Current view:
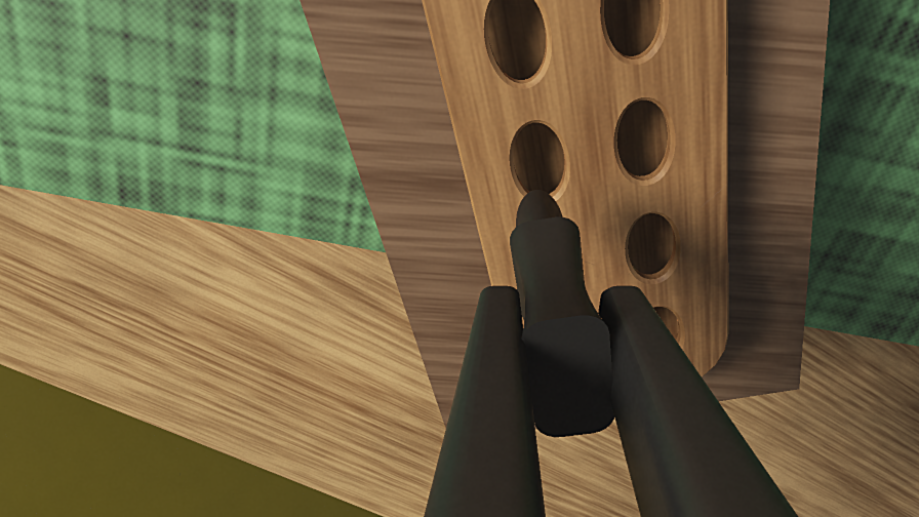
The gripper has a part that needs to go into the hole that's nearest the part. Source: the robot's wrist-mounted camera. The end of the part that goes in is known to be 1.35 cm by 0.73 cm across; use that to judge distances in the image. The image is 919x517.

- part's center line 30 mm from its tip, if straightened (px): (565, 359)
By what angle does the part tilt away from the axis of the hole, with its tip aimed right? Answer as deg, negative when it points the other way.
0
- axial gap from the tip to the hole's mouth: 19.9 mm
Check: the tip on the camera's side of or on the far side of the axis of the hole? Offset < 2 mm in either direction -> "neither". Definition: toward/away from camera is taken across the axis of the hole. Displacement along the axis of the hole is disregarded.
neither
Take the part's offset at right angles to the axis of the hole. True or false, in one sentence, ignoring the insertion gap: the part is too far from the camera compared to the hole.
True, it is too far from the camera.
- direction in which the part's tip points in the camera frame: [0.00, -0.54, 0.84]
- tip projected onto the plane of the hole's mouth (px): (528, 170)
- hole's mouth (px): (539, 164)
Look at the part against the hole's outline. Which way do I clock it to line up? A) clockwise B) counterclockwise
B
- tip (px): (539, 226)
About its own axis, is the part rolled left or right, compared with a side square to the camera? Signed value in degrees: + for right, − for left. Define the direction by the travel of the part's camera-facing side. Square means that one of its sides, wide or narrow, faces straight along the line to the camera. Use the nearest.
3
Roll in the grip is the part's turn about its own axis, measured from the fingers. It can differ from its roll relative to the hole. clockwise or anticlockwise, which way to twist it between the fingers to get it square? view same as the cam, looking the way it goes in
clockwise
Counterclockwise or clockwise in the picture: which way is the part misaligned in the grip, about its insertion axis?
counterclockwise
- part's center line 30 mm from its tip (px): (565, 359)
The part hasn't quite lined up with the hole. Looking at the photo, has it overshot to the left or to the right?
It has overshot to the left.
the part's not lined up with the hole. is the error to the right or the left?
to the left
